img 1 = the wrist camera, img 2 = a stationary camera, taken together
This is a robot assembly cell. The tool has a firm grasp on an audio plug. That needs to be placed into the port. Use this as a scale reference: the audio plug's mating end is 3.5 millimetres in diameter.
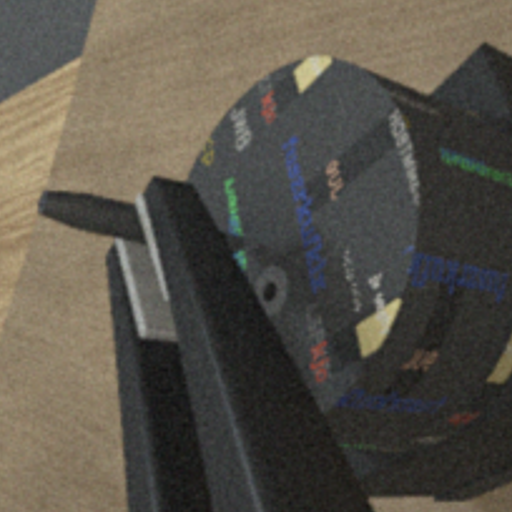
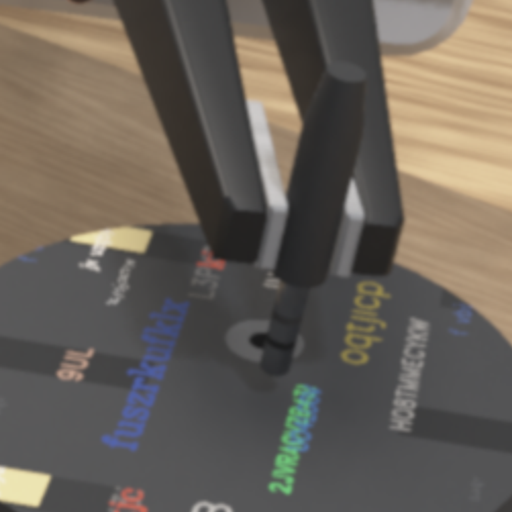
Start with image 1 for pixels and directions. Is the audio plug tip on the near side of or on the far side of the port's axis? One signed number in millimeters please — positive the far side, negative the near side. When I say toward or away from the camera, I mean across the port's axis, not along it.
8.3
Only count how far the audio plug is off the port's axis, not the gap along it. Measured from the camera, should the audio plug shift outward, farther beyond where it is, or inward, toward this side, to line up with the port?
Inward
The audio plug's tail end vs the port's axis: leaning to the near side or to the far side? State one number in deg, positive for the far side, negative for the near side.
5
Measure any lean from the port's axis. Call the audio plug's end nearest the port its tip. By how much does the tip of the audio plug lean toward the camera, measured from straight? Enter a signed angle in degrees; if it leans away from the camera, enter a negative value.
5°
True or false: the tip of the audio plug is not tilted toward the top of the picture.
False
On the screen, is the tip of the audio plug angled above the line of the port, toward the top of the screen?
Yes
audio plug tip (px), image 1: (240, 244)
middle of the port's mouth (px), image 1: (269, 292)
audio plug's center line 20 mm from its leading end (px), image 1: (146, 225)
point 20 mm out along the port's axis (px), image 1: (180, 272)
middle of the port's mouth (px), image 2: (264, 341)
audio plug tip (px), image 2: (273, 370)
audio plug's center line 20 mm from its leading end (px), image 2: (308, 226)
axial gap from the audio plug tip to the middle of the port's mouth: 3.2 mm
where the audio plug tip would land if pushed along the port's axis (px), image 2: (270, 393)
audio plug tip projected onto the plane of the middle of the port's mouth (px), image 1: (253, 248)
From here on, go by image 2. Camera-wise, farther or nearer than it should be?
Nearer
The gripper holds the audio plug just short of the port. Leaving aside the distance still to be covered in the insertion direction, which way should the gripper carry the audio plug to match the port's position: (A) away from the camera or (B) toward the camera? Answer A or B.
A
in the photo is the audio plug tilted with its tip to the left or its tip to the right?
left
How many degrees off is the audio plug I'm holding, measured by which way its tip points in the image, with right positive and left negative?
-5°
